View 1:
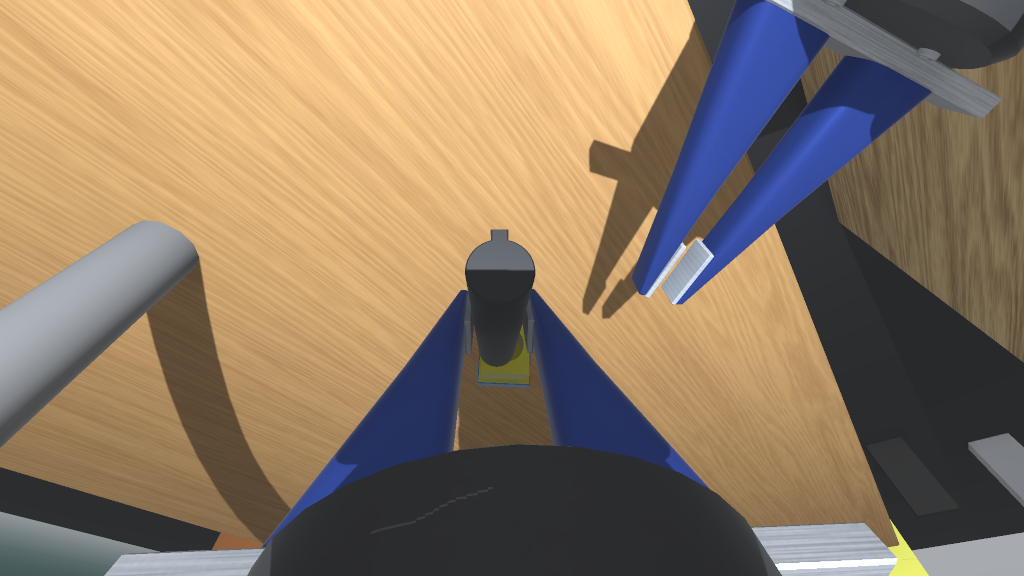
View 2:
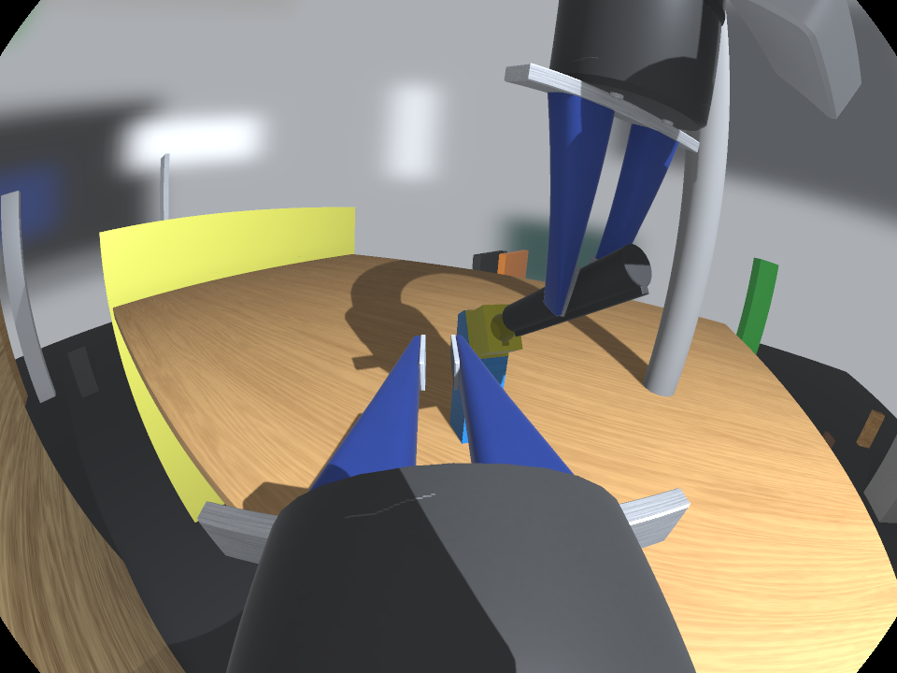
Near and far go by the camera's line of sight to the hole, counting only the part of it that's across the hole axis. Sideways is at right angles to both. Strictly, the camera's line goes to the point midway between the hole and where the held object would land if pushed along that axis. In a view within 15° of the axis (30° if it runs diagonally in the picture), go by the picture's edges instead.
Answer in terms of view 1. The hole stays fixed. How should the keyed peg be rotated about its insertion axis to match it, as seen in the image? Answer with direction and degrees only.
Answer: clockwise 3.7 degrees
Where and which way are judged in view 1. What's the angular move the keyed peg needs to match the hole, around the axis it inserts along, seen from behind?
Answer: 3.7 degrees clockwise
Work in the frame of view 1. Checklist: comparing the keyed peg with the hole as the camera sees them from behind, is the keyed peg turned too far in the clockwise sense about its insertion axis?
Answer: No
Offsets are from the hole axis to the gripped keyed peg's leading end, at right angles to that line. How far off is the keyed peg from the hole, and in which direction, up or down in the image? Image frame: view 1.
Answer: 4 mm down
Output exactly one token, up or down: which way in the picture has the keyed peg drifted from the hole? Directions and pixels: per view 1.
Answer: down
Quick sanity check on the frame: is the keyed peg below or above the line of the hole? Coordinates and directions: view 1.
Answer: Below
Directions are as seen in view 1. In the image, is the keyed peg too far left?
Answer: Yes
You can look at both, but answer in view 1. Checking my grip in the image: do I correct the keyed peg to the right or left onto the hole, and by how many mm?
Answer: Right, 5 mm
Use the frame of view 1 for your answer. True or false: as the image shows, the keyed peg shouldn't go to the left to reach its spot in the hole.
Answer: True
